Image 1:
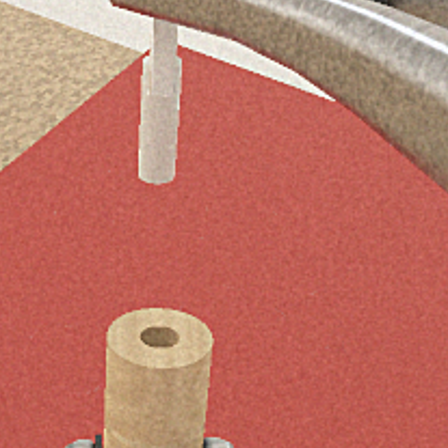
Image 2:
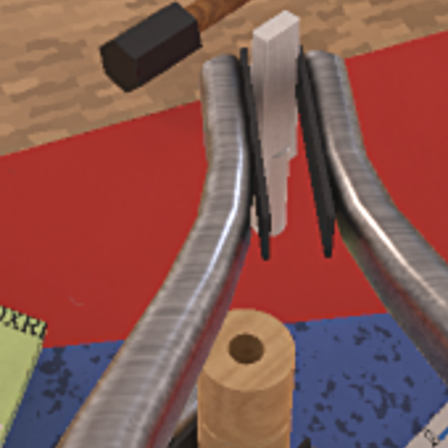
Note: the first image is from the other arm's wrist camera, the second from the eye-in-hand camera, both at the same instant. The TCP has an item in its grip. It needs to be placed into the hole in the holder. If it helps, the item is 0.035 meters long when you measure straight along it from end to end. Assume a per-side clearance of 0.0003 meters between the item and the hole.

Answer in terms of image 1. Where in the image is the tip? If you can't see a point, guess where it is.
[156, 176]
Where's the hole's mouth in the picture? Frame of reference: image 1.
[159, 336]
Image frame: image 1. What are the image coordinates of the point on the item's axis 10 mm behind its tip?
[160, 100]
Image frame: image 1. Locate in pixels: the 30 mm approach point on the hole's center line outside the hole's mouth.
[172, 126]
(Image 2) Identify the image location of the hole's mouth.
[246, 348]
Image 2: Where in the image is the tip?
[268, 224]
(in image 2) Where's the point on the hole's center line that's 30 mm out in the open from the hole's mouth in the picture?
[249, 204]
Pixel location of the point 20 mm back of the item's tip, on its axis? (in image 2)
[272, 116]
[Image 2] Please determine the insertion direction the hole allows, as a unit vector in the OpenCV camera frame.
[0.04, 0.80, 0.60]
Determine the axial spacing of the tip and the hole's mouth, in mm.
21 mm
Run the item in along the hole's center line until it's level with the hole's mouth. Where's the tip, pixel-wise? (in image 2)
[264, 321]
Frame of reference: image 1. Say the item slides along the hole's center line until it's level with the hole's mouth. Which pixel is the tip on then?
[148, 314]
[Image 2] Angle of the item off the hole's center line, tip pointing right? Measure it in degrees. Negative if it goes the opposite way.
0
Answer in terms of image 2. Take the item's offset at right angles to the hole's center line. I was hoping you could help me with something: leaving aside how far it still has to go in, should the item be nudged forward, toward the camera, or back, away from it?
forward
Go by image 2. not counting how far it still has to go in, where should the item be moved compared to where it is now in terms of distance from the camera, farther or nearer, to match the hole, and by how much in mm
nearer, 5 mm
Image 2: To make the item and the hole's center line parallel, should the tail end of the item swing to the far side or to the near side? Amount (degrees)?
0°
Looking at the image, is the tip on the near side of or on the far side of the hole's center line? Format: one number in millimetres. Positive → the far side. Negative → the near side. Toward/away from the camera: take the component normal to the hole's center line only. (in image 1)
5
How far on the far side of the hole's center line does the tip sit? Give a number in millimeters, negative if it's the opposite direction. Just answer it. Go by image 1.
5
